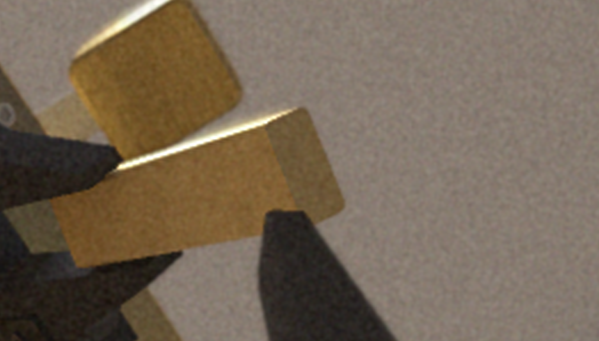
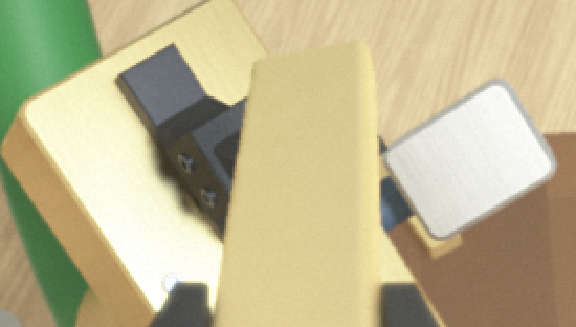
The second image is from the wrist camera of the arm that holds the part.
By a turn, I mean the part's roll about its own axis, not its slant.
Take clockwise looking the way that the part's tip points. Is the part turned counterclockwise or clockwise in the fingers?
Counterclockwise
